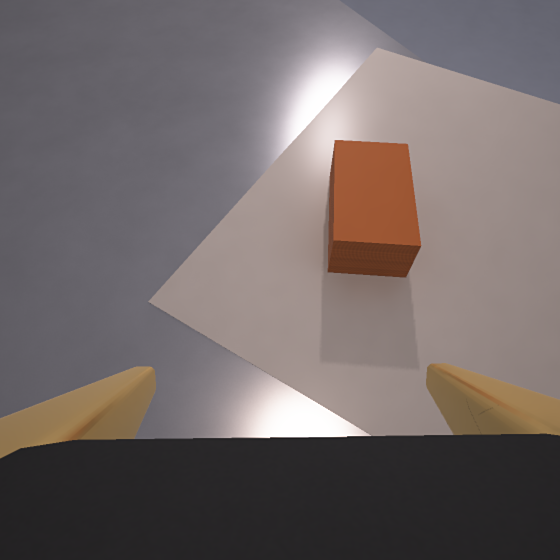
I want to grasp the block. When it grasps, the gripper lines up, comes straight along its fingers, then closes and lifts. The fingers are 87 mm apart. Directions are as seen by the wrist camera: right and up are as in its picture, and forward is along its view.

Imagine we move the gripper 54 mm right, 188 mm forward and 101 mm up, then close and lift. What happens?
It's held firmly, and lifts cleanly.

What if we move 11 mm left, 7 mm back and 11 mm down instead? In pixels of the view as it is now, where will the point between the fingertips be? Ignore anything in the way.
(255, 419)

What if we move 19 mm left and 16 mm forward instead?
(236, 366)

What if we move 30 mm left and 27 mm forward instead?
(212, 361)

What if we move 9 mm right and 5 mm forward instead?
(318, 373)

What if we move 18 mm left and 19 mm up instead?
(236, 316)

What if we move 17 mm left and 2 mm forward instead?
(238, 375)

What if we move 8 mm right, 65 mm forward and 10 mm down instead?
(304, 365)

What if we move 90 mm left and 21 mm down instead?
(10, 443)
